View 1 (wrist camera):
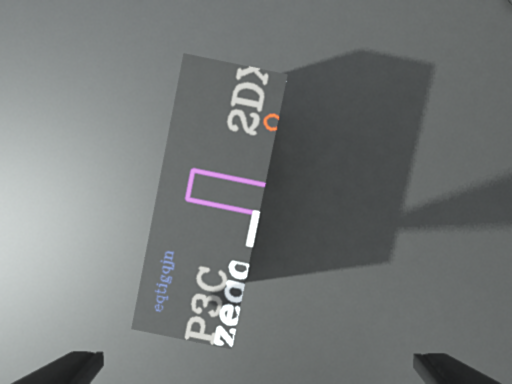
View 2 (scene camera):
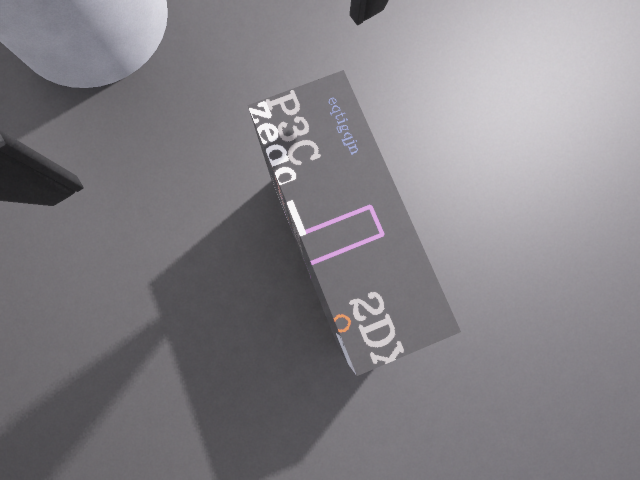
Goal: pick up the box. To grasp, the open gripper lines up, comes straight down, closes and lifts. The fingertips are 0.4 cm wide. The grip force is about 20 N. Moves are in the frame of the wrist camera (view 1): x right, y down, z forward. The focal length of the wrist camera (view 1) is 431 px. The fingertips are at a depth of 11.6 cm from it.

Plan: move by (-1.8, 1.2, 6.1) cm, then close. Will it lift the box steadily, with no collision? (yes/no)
no

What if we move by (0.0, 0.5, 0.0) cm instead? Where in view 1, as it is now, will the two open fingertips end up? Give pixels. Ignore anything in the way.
(104, 375) and (412, 376)

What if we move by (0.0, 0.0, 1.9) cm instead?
(125, 334) and (390, 336)
